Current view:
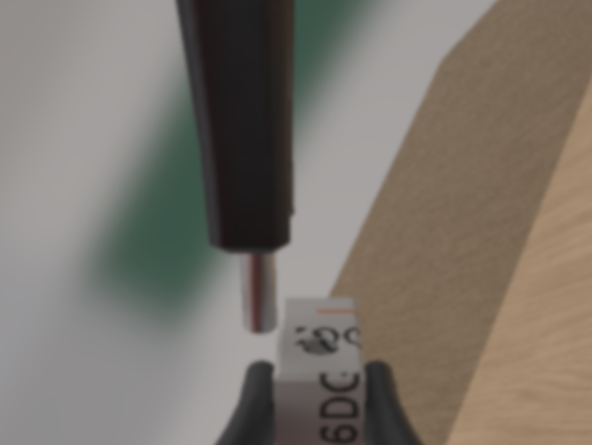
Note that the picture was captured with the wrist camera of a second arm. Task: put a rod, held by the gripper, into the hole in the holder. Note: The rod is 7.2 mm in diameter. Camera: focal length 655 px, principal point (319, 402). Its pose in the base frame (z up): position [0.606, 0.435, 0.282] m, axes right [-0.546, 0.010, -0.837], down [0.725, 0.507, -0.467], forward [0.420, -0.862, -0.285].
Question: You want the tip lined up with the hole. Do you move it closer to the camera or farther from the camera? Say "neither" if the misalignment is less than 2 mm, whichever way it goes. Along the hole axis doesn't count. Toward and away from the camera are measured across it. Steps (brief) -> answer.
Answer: Tip at (260, 326), hole at (320, 344)
Gap along the axis ≈ 2.0 mm
Pushed straight in, it lands at (261, 335)
Its miss has a component of 11.2 px farther from the camera
Scale that way ≈ 2.32 px/mm
Offset = 11.2 / 2.32 = 4.8 mm
Final answer: closer
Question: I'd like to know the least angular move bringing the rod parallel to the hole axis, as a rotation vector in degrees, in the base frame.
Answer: [1, 1, 2]
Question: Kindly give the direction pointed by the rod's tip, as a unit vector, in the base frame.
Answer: [0.84, -0.11, -0.53]
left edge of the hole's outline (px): (302, 345)
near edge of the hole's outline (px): (321, 353)
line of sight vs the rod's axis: 60°
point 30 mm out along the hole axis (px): (320, 201)
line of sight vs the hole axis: 60°
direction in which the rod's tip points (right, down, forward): [-0.02, 0.80, 0.60]
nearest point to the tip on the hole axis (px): (320, 336)
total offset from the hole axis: 13.4 mm
